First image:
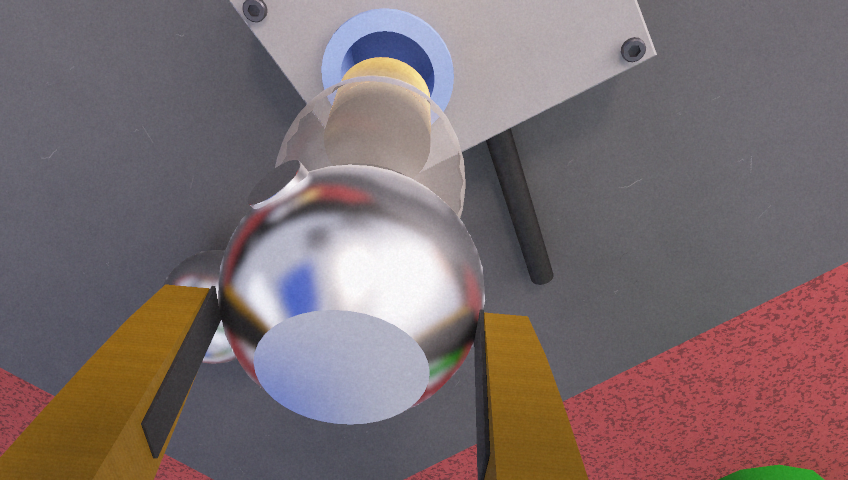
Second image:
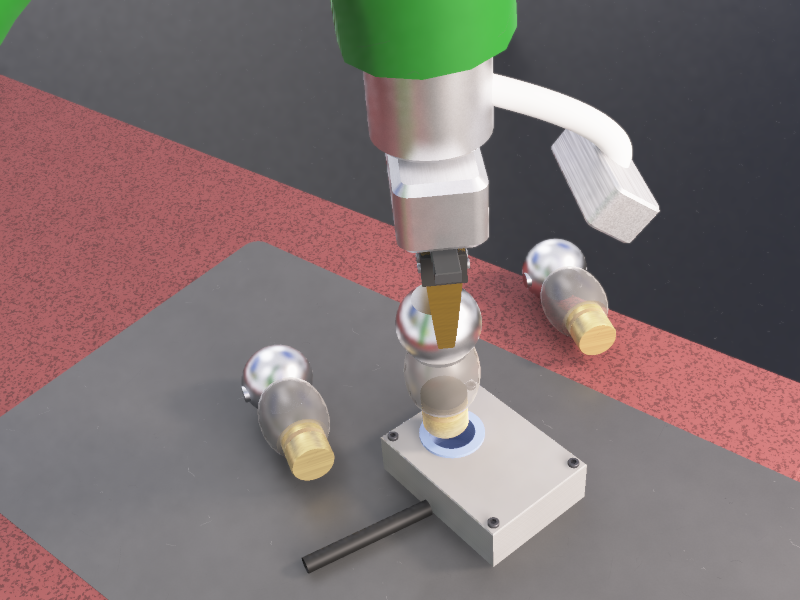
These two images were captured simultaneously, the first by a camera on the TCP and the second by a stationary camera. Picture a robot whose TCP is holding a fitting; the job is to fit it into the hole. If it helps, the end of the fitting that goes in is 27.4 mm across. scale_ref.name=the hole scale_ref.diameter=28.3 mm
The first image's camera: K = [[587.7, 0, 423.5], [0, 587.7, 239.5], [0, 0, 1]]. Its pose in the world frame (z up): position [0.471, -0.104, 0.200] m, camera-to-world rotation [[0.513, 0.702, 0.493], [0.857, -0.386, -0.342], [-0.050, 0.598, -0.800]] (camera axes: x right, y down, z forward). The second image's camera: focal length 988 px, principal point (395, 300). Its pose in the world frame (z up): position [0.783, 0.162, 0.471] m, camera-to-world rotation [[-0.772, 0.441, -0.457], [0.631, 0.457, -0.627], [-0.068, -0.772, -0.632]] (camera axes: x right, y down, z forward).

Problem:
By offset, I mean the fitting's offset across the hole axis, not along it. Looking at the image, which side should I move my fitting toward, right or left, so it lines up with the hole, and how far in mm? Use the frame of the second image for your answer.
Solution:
Right, 3.4 mm
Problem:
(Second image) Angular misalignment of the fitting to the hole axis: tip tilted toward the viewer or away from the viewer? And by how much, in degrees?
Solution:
2 degrees away
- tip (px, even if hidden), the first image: (383, 101)
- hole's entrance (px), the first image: (387, 78)
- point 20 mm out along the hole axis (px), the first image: (380, 106)
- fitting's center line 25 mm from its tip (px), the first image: (377, 143)
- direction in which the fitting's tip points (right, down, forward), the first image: [0.01, -0.62, 0.79]
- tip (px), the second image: (445, 421)
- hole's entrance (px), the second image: (451, 431)
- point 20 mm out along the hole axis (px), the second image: (450, 408)
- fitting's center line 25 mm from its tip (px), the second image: (443, 393)
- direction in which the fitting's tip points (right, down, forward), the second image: [0.08, 0.75, 0.66]
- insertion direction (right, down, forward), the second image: [0.07, 0.77, 0.63]
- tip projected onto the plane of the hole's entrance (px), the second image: (446, 431)
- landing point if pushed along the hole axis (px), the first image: (386, 89)
